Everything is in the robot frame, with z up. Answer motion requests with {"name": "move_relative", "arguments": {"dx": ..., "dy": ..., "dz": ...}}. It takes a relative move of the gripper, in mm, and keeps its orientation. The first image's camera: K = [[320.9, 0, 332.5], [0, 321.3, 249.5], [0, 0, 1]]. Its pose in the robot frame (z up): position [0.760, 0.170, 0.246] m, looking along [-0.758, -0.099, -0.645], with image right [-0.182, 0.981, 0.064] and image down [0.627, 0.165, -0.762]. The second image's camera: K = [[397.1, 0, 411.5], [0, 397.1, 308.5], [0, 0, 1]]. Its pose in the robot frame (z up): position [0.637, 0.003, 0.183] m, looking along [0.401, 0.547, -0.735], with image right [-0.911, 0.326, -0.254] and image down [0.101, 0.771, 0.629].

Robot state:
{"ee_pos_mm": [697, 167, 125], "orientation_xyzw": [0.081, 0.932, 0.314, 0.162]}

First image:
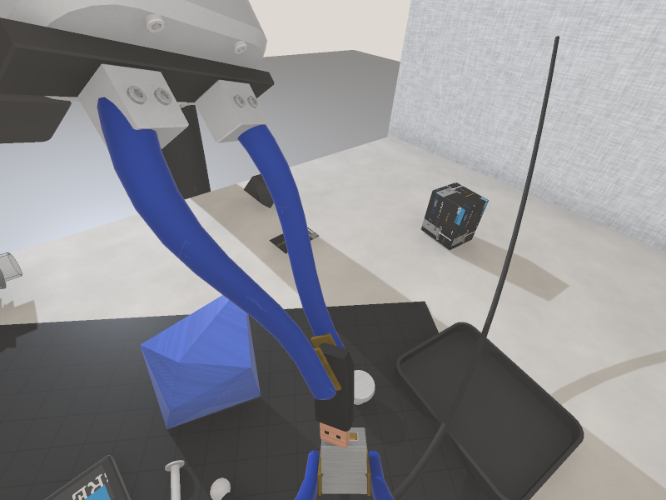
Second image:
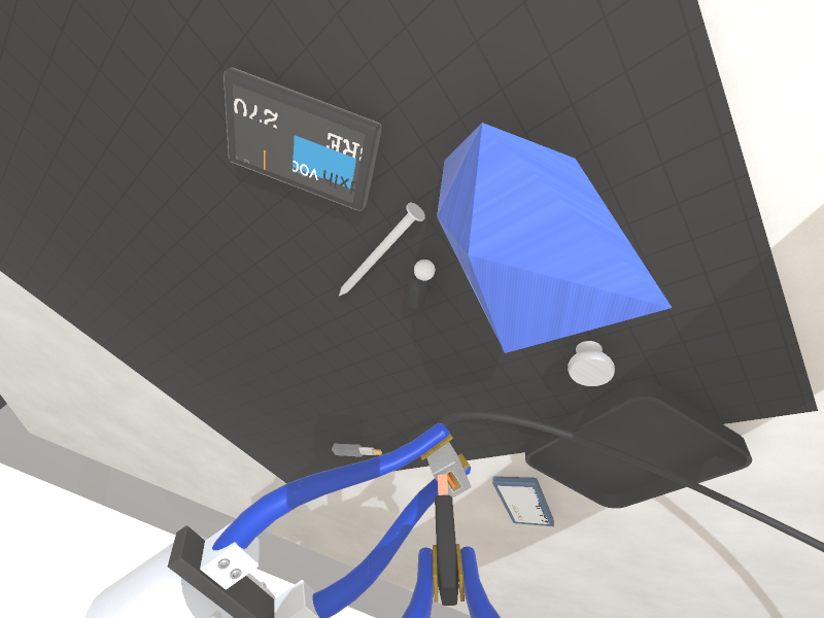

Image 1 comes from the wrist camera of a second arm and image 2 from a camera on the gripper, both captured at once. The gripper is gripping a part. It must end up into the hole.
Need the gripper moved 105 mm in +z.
{"name": "move_relative", "arguments": {"dx": 0, "dy": 0, "dz": 105}}
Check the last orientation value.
[0.081, 0.932, 0.314, 0.162]
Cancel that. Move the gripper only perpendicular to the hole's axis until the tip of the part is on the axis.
{"name": "move_relative", "arguments": {"dx": -4, "dy": 3, "dz": -2}}
